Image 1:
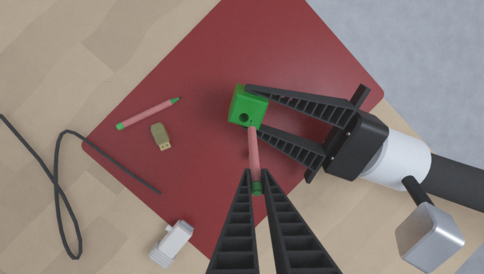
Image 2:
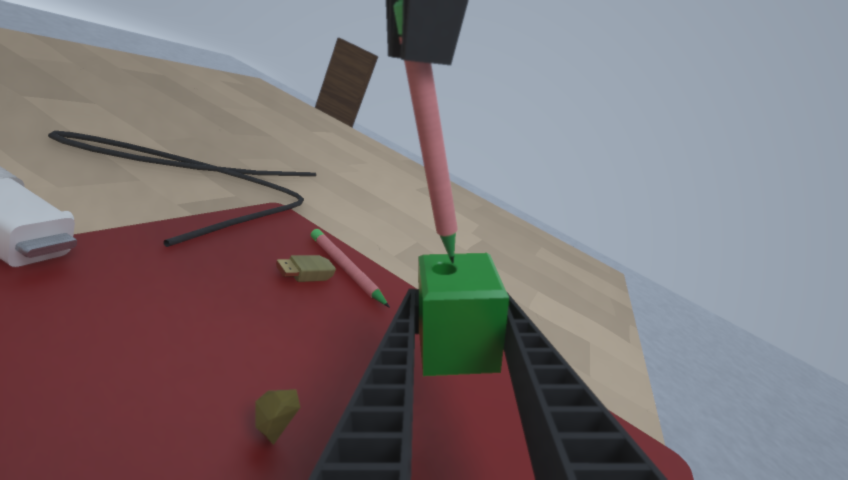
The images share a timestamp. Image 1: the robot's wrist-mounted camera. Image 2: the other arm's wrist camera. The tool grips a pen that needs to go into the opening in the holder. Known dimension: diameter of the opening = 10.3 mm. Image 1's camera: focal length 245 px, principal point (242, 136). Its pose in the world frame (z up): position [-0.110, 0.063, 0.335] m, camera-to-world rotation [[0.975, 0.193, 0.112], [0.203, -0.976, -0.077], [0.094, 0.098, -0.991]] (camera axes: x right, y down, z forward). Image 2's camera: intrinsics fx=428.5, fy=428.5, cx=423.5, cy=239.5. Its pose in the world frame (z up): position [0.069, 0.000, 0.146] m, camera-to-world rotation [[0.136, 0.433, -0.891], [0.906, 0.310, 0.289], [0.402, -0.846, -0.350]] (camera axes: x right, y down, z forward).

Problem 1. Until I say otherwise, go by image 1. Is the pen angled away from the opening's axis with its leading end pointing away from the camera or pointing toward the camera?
toward
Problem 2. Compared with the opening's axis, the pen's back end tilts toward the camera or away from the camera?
away
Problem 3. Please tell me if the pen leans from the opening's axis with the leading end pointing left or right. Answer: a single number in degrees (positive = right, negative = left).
0
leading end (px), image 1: (251, 120)
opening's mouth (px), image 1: (243, 118)
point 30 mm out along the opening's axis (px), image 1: (244, 131)
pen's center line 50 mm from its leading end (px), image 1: (253, 154)
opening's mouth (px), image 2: (444, 268)
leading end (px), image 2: (452, 262)
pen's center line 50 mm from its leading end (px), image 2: (431, 140)
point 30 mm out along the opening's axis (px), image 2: (446, 200)
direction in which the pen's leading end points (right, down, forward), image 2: [0.18, 0.85, 0.50]
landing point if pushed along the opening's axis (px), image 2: (452, 276)
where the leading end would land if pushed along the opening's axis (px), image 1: (250, 117)
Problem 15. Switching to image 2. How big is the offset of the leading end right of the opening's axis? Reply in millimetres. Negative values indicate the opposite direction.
3
